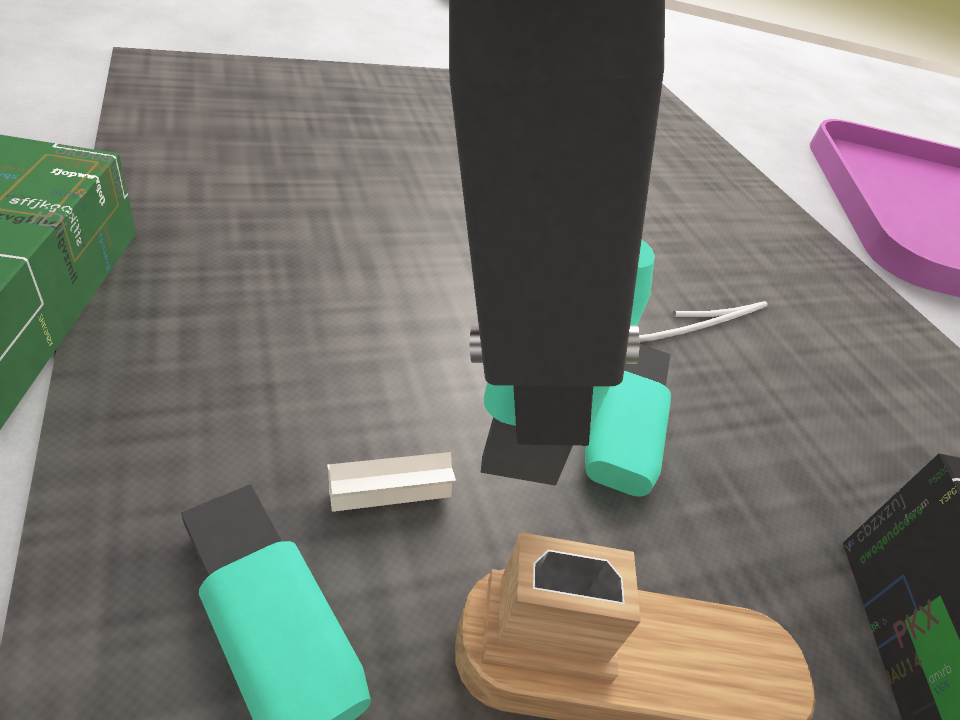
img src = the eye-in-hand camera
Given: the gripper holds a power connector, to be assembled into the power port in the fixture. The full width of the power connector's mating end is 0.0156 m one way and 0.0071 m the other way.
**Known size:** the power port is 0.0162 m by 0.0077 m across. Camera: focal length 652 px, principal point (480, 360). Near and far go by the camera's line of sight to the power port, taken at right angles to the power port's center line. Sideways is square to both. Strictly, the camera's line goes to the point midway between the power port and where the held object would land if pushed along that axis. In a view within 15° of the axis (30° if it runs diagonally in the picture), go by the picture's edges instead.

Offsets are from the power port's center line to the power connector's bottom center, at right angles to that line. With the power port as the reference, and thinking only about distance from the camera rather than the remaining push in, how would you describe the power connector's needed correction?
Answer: Closer to the camera
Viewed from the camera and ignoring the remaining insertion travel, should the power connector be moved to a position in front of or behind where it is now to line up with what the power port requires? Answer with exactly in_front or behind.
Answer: in_front
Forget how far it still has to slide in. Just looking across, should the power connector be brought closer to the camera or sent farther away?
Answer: closer
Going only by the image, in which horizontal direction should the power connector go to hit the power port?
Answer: Rightward
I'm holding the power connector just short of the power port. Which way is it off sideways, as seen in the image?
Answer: Left.
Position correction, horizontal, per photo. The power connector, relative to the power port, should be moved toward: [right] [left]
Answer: Right
